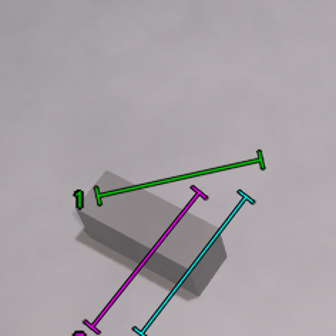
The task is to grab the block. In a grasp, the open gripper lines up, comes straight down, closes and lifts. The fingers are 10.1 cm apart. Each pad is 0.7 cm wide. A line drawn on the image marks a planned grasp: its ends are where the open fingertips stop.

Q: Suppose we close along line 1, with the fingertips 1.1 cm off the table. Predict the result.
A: A finger catches its edge, and pushes it aside.
